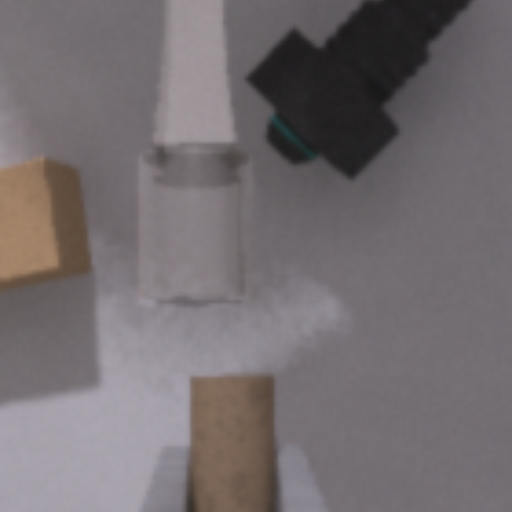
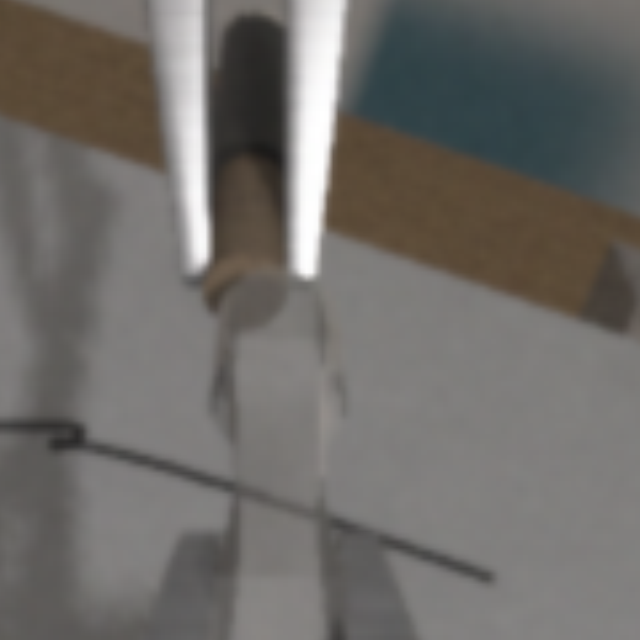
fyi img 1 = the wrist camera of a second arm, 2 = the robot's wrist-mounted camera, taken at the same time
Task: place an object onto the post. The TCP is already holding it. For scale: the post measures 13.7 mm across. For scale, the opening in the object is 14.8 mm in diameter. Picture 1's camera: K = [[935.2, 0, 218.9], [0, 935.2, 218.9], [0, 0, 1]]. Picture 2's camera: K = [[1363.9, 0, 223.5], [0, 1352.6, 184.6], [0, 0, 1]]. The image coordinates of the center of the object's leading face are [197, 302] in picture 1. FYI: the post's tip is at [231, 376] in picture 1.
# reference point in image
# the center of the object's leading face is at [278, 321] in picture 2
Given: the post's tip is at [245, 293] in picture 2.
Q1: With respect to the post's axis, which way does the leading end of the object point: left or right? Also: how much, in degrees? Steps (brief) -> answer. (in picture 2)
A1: Leading end at [278, 321]
50 mm back along its center line: [278, 509]
If it were straight, that would be at [278, 509]
The difference has a component of 0.0 px left
At about 8.37 px/mm, that's 0.0 / 8.37 = 0.0 mm
Its tail end leans asin(0.0 / 50) = 0° that way
=> 0°
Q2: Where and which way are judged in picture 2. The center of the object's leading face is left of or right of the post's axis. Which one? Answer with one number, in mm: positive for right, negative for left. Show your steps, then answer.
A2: Leading end at [278, 321], post at [245, 293]
Gap along the axis ≈ 12.0 mm
Pushed straight on, it lands at [278, 288]
Its miss has a component of 32.9 px right
Scale that way ≈ 6.17 px/mm
Offset = 32.9 / 6.17 = 5.3 mm
=> +5.3
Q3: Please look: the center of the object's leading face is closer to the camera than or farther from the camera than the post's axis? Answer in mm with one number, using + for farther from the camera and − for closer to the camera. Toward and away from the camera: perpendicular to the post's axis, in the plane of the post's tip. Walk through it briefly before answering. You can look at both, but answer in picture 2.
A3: Picture 2: leading end at [278, 321], post at [245, 293]
Picture 1: leading end at [197, 302], post at [231, 376]
Let g be the gap along the axis, d the offset away from picture 2's camera, and s the offset to the right in picture 2
s ≈ 5.3 mm
In picture 2 it looks 4.2 mm out along the axis: 0.43 g + 0.9 d - 0.02 s = 4.2
In picture 1 it looks 12.0 mm out along the axis: 1.0 g - 0.02 d = 12.0
Solving: g = 12.0 mm, d = -0.9 mm
=> -0.9
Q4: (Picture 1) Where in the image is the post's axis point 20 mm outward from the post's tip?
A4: [229, 254]
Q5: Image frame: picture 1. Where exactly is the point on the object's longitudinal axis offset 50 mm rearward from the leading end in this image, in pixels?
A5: [195, 14]
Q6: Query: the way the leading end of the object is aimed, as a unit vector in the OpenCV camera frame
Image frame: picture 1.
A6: [0.01, 0.98, -0.18]
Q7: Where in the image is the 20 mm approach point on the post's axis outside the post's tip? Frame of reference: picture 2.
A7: [242, 350]
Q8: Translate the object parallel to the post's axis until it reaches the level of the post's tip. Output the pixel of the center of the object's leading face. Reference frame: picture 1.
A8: [198, 376]
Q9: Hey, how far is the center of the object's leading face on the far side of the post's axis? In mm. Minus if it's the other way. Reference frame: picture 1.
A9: -0.7
